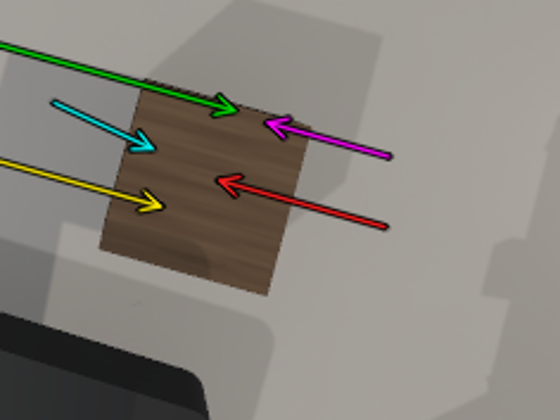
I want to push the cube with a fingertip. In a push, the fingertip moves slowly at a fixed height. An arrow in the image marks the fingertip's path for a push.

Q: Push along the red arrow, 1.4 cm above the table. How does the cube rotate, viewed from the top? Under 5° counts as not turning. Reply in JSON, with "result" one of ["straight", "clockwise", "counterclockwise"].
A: {"result": "straight"}
